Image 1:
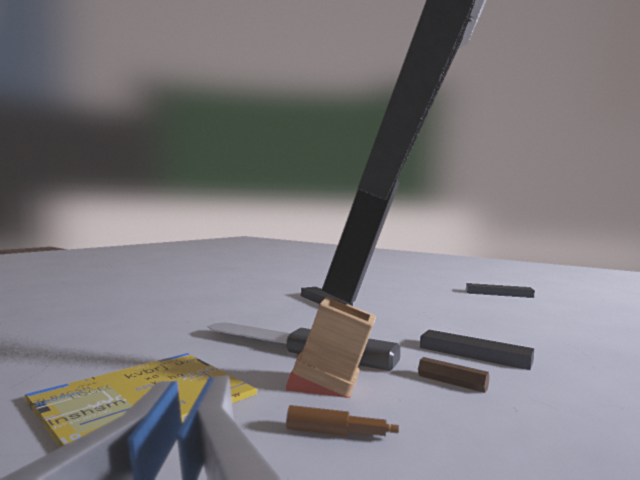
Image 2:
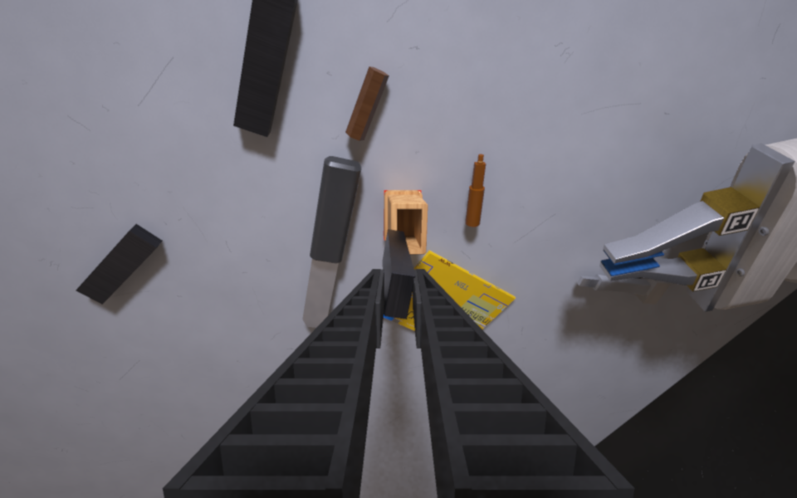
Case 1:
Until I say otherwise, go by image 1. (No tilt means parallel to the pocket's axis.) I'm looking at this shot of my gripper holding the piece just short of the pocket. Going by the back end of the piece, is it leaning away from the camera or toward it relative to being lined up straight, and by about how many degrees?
Away from the camera, 2°

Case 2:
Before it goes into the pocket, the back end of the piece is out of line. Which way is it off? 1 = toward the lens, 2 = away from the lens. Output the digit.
2

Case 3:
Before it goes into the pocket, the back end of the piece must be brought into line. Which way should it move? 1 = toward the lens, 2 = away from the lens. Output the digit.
1

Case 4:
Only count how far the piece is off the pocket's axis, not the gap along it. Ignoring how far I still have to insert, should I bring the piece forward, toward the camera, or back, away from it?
I should bring it forward.

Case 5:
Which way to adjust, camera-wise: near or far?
Near.

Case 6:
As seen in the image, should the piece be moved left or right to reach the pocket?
Right
